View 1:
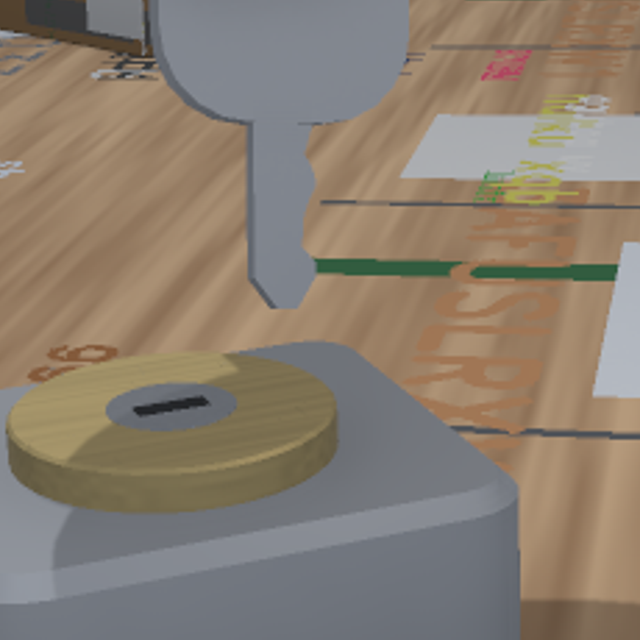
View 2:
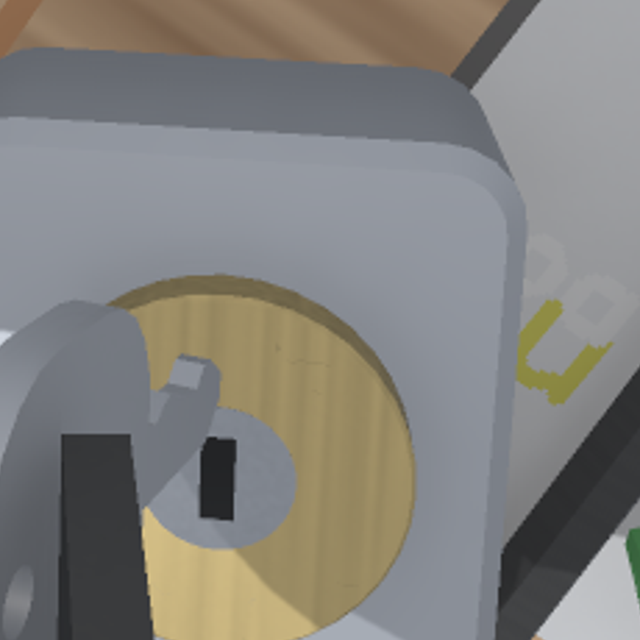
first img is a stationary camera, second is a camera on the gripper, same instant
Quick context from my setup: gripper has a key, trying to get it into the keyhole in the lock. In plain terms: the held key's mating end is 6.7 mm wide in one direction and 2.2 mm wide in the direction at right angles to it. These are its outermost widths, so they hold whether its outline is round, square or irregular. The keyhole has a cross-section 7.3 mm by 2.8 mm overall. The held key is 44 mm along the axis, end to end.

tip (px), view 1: (284, 309)
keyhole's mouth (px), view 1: (171, 406)
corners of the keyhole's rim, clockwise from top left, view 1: (130, 407), (203, 395), (212, 405), (138, 417)
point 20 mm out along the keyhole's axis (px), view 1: (159, 206)
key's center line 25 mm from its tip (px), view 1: (281, 53)
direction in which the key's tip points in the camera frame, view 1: [0.01, 1.00, -0.03]
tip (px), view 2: (206, 382)
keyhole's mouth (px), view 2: (217, 478)
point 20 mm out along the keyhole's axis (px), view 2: (213, 630)
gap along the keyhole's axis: 7.6 mm
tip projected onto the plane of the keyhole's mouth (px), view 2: (208, 337)
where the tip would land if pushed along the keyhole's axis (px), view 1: (287, 382)
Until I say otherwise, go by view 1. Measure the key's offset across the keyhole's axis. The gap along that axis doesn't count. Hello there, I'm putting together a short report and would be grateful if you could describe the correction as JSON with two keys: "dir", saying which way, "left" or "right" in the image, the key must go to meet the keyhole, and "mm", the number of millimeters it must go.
{"dir": "left", "mm": 11.4}
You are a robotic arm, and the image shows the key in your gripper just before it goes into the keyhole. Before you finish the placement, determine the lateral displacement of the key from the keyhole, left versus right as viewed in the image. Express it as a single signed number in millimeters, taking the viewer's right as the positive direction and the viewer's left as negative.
+11.4 mm
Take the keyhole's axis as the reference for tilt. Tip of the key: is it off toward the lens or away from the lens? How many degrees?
Toward the lens, 18°
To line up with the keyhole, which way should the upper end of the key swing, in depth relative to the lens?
Toward the lens
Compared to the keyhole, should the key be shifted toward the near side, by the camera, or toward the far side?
Toward the near side, 4.9 mm.
